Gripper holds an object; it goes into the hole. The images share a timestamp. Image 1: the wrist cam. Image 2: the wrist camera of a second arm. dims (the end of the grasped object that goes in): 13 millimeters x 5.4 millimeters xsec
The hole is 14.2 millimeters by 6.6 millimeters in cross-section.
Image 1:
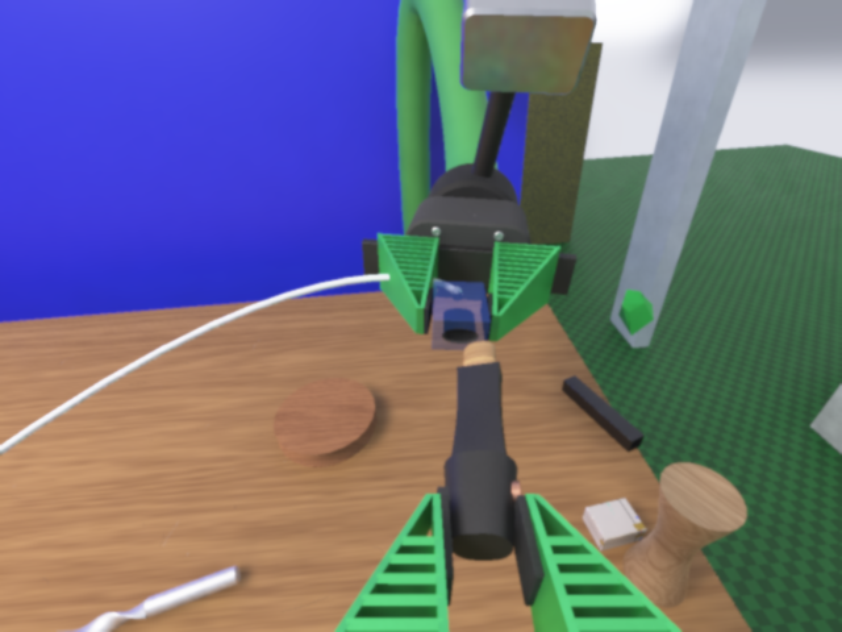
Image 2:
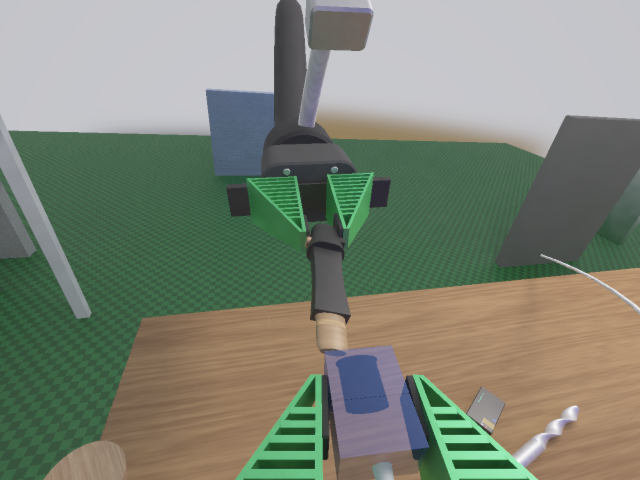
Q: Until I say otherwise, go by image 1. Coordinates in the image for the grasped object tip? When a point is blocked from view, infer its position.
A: (479, 345)
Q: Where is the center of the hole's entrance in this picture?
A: (460, 336)
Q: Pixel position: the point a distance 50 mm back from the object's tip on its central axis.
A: (479, 440)
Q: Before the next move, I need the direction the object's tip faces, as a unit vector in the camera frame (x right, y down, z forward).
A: [0.12, -0.53, 0.84]
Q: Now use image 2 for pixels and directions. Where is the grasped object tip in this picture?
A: (333, 352)
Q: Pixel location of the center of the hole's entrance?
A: (356, 362)
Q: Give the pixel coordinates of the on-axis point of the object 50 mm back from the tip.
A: (326, 267)
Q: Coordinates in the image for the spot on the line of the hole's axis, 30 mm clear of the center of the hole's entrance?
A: (342, 303)
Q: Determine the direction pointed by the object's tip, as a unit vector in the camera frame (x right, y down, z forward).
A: [0.03, 0.58, -0.82]
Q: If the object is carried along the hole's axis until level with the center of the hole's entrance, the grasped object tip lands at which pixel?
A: (335, 365)
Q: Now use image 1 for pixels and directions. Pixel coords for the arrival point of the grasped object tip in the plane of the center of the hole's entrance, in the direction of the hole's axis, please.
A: (478, 338)
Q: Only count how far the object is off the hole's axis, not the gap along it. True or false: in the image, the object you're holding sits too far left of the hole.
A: False
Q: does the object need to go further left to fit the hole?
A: yes
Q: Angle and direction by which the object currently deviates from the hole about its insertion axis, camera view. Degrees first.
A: 16° counterclockwise
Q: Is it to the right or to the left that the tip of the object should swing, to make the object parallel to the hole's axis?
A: Left
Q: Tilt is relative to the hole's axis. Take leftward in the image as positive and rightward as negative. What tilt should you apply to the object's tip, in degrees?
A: 4°
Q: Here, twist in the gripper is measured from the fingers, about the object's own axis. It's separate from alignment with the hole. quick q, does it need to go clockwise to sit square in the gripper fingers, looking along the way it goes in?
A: yes
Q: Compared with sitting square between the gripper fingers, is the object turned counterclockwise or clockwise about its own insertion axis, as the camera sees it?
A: Counterclockwise
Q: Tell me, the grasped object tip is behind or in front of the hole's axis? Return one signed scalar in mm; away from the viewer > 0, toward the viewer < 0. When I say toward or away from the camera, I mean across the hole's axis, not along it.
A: 2
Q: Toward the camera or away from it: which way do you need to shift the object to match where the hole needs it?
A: Toward
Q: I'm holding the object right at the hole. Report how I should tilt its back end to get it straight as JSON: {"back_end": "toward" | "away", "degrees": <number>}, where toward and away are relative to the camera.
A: {"back_end": "away", "degrees": 3}
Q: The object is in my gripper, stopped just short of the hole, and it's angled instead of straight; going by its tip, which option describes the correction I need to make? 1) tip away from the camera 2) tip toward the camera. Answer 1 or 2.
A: 2
